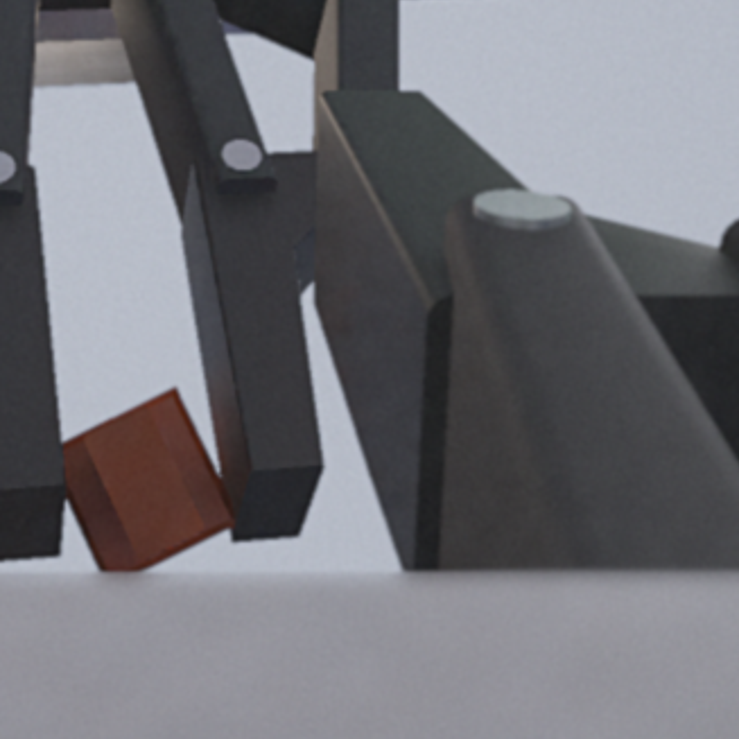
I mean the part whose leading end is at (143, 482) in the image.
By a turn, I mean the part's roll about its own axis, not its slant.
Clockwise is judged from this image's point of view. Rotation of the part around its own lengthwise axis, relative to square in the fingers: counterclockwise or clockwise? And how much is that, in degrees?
Counterclockwise, 21 degrees
